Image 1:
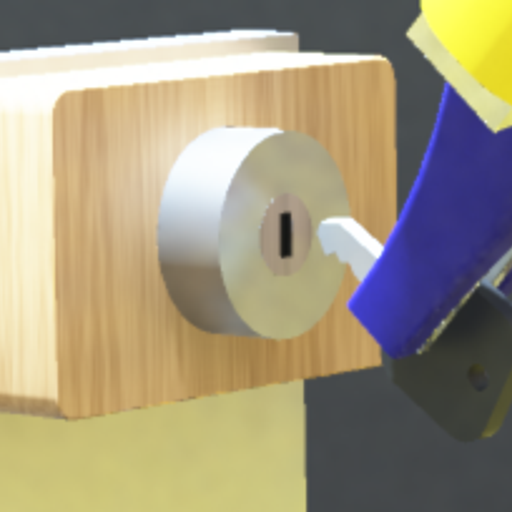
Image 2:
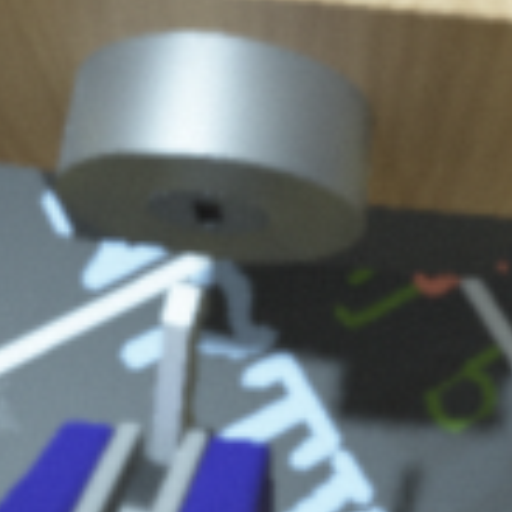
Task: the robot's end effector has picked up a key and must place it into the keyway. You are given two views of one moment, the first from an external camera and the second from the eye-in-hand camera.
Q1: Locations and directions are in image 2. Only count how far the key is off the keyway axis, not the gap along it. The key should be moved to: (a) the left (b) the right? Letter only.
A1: b
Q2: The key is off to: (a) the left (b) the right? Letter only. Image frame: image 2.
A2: a
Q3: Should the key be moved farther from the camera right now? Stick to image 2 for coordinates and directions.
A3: Yes
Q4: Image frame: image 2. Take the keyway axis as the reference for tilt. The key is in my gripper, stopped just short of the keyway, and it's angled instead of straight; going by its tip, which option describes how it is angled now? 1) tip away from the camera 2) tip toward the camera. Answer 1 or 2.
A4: 2
